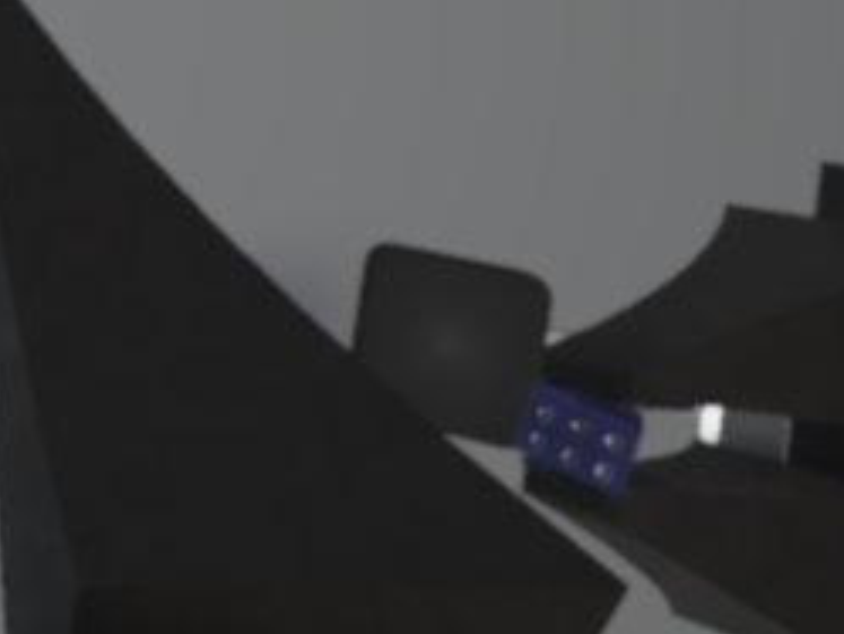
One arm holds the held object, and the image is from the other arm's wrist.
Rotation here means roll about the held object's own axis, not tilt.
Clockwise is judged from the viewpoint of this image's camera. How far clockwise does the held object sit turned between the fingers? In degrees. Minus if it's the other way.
9
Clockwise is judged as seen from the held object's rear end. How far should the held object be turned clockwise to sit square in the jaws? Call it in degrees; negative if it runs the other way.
9
